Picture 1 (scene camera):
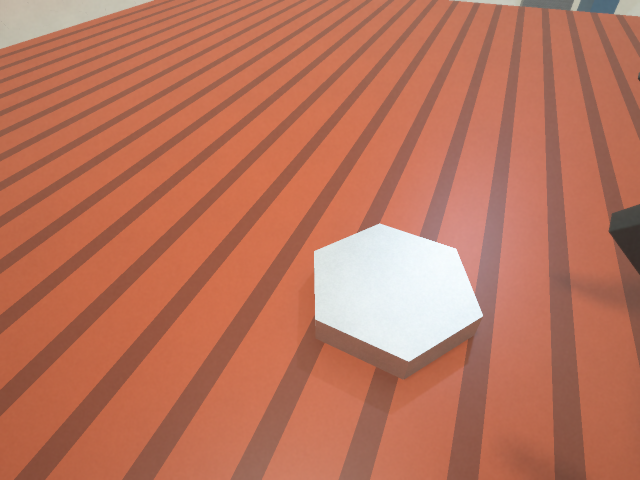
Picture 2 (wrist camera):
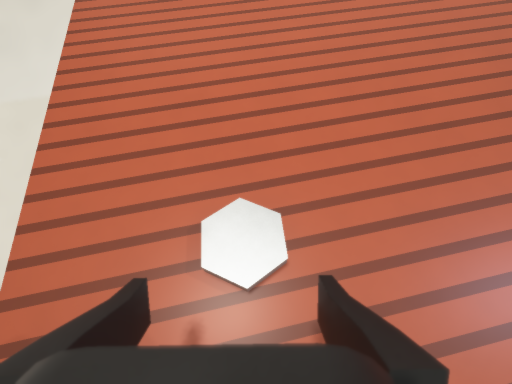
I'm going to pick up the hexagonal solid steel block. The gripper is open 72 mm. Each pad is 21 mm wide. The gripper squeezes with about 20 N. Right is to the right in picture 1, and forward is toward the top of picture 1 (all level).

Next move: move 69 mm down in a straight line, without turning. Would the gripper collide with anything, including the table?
No
